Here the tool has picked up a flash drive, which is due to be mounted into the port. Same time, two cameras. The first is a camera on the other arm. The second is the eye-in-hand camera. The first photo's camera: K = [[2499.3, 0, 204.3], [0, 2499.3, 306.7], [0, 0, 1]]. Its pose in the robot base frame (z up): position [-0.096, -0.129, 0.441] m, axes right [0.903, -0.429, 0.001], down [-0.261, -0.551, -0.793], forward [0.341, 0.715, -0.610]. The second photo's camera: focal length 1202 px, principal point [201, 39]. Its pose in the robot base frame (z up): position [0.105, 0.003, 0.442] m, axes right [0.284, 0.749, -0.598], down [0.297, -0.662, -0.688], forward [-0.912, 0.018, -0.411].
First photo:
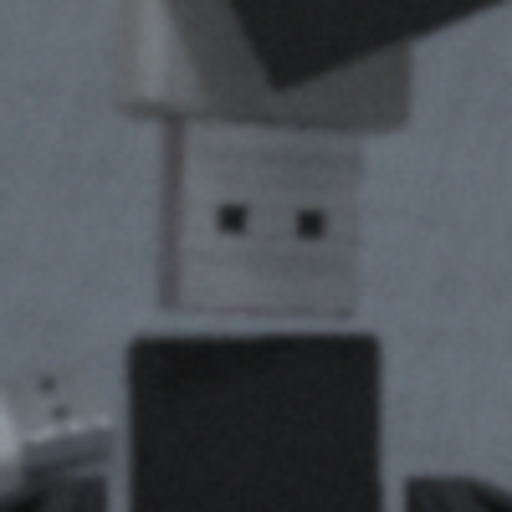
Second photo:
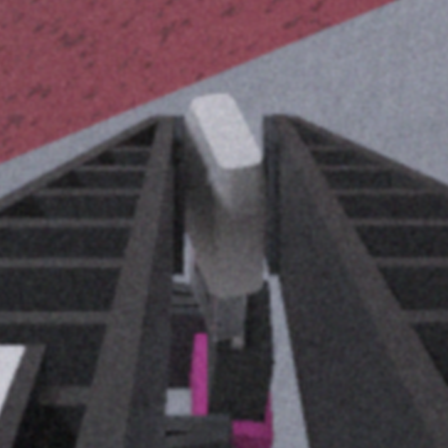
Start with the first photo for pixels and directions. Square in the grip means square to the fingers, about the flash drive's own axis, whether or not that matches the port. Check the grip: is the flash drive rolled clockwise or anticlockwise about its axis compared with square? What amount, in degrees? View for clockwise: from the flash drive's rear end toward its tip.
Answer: Anticlockwise, 16 deg
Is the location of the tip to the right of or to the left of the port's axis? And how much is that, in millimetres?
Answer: 0 mm
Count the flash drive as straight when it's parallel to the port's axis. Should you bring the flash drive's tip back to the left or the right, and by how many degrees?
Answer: The right, 3°
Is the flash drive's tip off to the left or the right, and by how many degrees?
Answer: The left, 3°
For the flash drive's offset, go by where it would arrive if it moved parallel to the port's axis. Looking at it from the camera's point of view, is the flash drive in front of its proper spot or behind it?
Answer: front
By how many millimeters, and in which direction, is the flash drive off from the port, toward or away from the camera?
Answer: 4 mm toward the camera
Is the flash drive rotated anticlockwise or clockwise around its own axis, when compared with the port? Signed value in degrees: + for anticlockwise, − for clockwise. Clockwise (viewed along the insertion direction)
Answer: 17
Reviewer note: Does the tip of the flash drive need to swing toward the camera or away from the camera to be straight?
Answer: The tip needs to swing 3° toward the camera.
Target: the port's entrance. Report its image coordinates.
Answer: [250, 337]
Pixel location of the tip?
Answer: [255, 313]
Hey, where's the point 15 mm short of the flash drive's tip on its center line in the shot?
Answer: [264, 76]
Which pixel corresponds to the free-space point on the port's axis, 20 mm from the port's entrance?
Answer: [246, 33]
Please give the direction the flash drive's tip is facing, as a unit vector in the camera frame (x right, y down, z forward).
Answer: [-0.04, 1.00, -0.02]
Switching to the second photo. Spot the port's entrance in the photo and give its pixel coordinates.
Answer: [243, 316]
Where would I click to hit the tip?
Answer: [215, 307]
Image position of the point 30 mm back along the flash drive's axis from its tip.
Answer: [224, 147]
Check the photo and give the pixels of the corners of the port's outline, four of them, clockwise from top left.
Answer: [225, 283], [259, 285], [263, 350], [227, 348]
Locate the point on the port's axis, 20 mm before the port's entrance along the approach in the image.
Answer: [260, 209]
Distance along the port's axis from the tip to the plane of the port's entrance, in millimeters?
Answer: 1 mm
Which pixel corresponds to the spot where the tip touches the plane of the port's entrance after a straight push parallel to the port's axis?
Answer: [214, 314]
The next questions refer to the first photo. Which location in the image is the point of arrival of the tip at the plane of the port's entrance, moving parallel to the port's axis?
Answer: [255, 333]
